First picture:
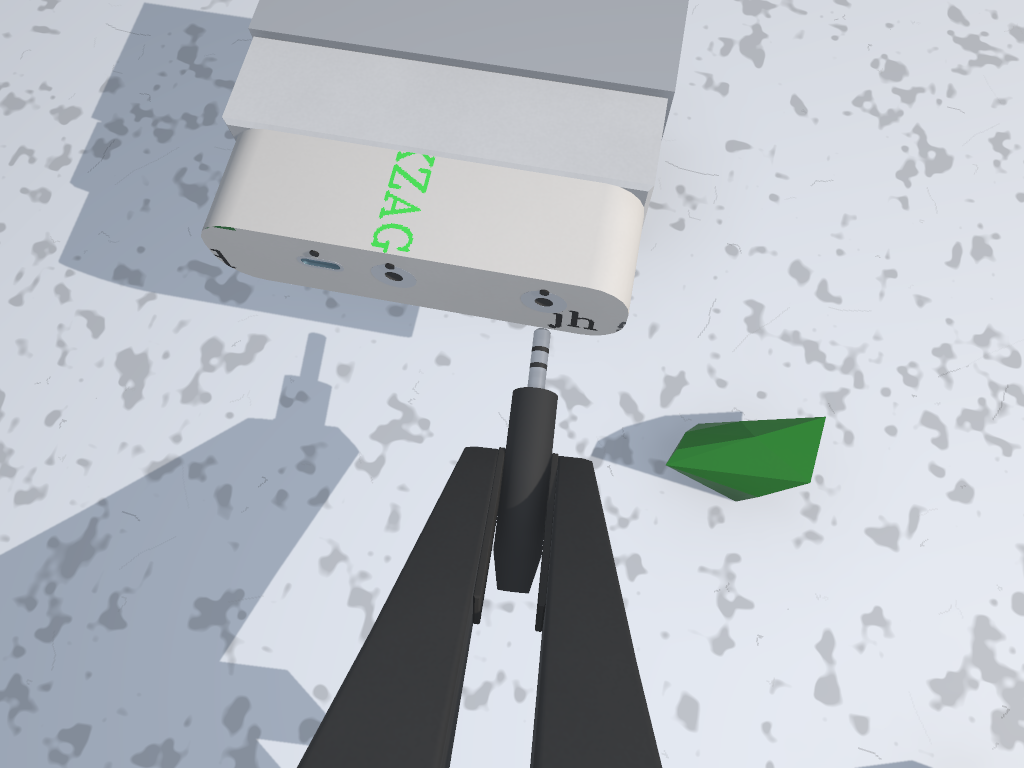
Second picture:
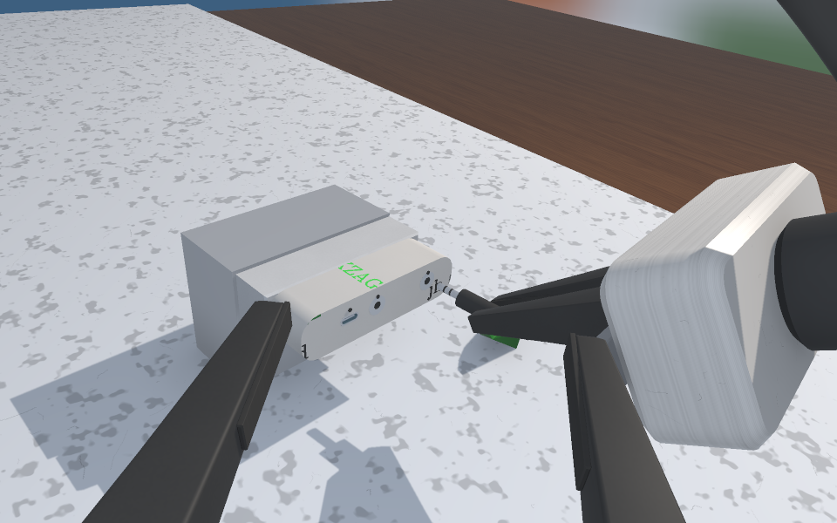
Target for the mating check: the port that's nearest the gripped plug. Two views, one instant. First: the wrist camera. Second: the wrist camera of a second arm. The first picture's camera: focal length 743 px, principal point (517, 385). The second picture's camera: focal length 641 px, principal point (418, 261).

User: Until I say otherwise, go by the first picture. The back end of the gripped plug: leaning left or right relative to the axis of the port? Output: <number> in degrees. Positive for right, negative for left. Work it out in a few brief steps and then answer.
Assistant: Tip at (542, 330)
50 mm back along its center line: (514, 578)
If it were straight, that would be at (494, 575)
The difference has a component of 20.7 px right
At about 5.42 px/mm, that's 20.7 / 5.42 = 3.8 mm
Its back end leans asin(3.8 / 50) = 4° that way, so its tip points left
So: 4

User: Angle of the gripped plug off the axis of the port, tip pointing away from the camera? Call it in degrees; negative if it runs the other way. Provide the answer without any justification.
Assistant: -1
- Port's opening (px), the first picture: (543, 302)
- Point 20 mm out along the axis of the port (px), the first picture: (526, 390)
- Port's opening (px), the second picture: (427, 280)
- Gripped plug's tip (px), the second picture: (438, 285)
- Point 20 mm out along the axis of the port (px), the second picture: (457, 298)
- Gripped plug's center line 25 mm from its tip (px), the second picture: (480, 307)
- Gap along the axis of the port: 6.5 mm
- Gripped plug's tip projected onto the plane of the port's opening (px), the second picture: (428, 279)
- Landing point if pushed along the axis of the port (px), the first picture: (548, 302)

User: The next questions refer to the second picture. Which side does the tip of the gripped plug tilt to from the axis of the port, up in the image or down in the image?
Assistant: Down

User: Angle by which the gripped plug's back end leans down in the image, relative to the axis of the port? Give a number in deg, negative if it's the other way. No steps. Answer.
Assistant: -2

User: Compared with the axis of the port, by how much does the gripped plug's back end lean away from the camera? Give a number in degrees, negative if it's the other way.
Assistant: 4

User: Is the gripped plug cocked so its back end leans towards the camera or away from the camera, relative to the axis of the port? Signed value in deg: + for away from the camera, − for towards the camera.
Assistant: 4
